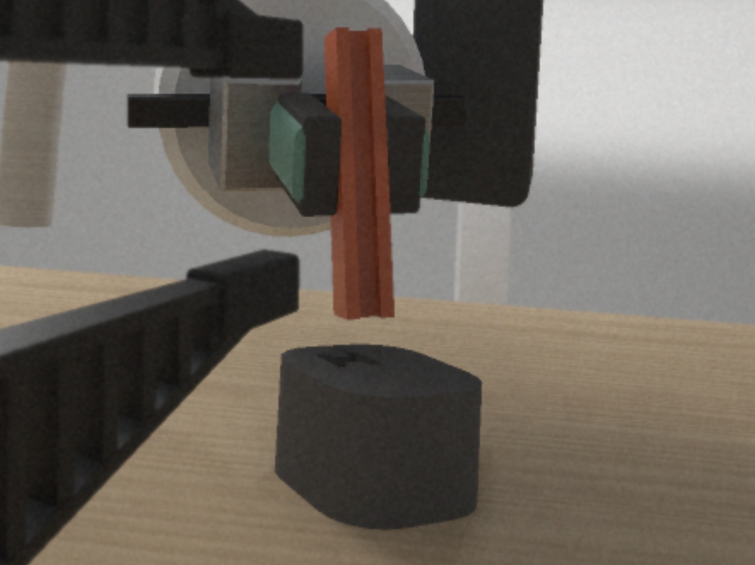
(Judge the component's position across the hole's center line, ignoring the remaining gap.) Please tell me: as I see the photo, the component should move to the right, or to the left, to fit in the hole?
To the left
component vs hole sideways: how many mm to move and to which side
2.8 mm, left
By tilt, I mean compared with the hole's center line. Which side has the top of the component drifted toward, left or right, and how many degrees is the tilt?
Left, 5°
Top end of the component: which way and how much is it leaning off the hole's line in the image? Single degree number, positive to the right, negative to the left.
-5°
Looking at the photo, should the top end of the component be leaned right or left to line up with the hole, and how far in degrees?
Right, 5°
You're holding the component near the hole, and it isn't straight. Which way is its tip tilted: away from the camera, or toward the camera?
toward
